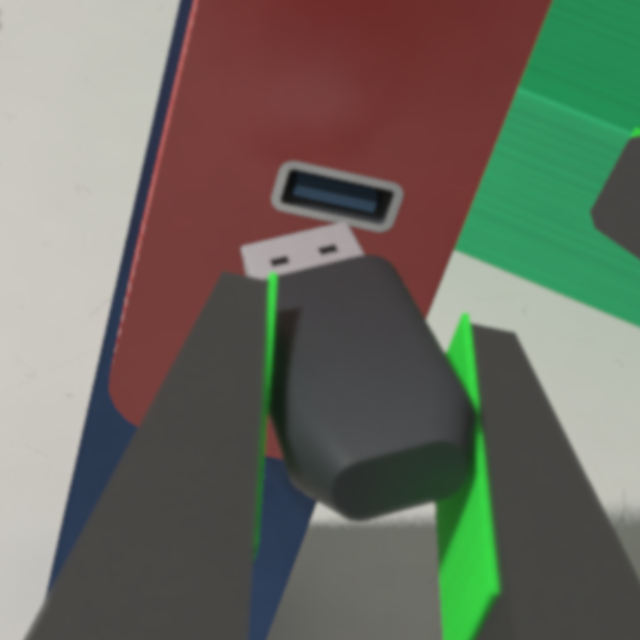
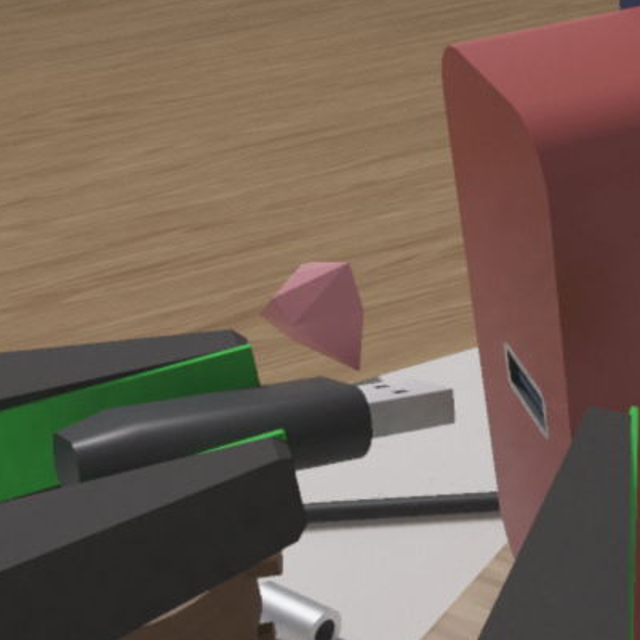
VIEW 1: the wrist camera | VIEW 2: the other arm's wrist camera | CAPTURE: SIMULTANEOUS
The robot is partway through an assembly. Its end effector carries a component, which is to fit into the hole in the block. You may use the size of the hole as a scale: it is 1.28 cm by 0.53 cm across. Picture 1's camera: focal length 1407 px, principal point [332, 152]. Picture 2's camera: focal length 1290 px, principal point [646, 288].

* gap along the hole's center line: 11.1 mm
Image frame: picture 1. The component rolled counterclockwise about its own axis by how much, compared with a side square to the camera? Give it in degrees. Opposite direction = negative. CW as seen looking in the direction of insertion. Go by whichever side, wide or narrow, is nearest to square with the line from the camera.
-12
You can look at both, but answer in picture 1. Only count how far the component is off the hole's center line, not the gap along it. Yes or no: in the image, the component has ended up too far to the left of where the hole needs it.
Yes
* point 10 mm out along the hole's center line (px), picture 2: [450, 412]
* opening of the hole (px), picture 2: [526, 389]
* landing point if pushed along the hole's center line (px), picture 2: [514, 375]
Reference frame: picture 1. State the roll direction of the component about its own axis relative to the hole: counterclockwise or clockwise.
counterclockwise
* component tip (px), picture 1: [296, 250]
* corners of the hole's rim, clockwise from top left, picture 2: [506, 347], [542, 399], [546, 433], [510, 380]
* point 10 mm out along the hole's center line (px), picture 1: [336, 249]
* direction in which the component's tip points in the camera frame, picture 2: [0.80, -0.11, 0.59]
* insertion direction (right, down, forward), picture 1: [0.01, -0.56, 0.83]
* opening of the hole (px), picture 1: [337, 196]
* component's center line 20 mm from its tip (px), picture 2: [280, 426]
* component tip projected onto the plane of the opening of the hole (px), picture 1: [300, 192]
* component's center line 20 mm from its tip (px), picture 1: [336, 339]
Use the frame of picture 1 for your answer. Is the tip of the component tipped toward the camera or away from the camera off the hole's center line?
away
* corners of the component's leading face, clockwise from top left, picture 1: [240, 245], [346, 220], [352, 256], [247, 281]
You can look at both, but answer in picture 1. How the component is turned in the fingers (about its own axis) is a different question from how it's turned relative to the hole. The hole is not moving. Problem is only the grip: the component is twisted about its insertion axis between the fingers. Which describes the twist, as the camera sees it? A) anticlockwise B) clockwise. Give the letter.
A
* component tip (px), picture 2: [432, 399]
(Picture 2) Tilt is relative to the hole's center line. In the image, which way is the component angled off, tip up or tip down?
Tip down
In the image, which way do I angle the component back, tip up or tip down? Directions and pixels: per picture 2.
Tip up
